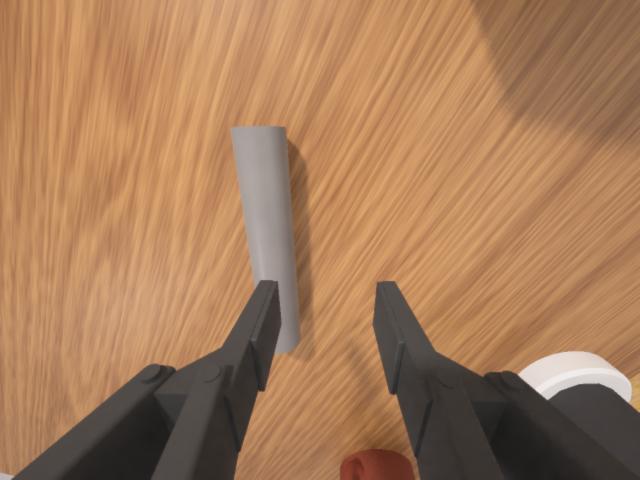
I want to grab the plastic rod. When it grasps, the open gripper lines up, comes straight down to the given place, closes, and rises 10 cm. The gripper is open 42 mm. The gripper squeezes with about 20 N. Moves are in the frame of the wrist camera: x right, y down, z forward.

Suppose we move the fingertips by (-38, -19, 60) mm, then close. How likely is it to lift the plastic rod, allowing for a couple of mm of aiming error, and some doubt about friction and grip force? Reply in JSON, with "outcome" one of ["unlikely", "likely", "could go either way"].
{"outcome": "likely"}

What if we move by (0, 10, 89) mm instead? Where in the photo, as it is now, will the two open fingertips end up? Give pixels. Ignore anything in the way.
(298, 285) and (349, 286)

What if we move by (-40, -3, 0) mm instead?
(190, 296) and (284, 297)

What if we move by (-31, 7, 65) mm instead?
(251, 288) and (309, 289)

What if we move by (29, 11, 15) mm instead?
(342, 316) and (425, 317)
